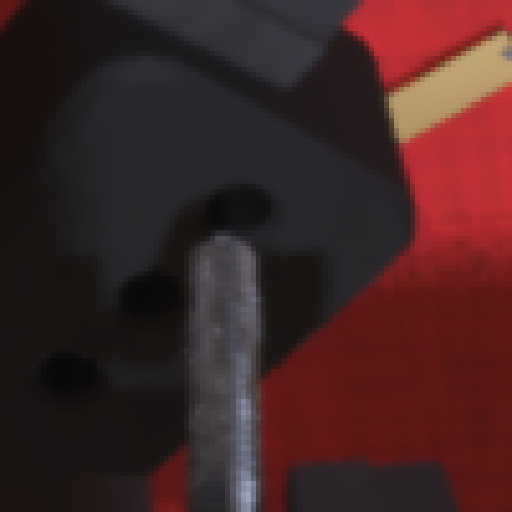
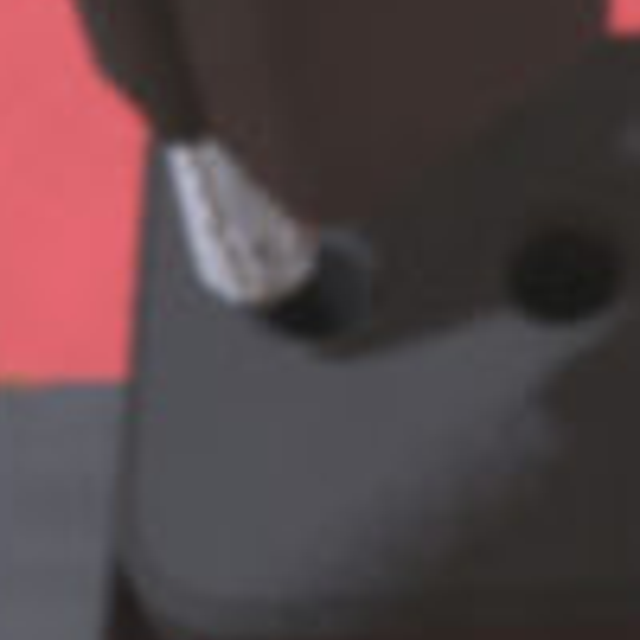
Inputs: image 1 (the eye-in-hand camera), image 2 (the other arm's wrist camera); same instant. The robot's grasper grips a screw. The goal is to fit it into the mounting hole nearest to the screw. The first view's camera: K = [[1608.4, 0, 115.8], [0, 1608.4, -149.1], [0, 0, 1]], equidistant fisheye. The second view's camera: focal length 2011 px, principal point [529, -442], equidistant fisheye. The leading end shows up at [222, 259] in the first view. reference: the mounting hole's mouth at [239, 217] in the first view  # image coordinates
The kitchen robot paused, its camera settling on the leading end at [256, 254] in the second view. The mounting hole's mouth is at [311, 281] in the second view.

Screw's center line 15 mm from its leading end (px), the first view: [224, 385]
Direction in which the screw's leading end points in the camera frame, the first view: [0.04, -0.49, 0.87]
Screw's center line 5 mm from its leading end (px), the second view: [245, 204]
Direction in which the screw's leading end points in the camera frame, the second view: [0.00, 0.76, 0.65]
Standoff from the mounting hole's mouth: 9.5 mm
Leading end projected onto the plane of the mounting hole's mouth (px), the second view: [282, 347]
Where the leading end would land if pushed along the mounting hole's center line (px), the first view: [213, 188]

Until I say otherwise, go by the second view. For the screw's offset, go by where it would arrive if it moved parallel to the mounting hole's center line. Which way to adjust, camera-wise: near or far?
Far.

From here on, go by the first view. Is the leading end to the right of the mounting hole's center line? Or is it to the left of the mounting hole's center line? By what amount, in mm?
Left, 2.0 mm

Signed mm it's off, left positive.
2.0 mm
